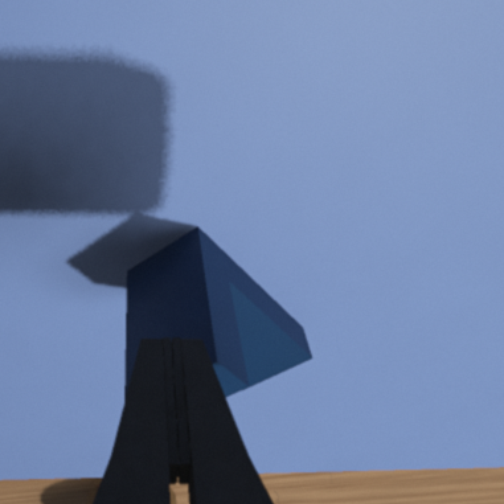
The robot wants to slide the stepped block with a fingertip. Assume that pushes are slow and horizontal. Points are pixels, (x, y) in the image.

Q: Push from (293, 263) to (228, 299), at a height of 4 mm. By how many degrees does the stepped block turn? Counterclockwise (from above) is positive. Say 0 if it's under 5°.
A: -21
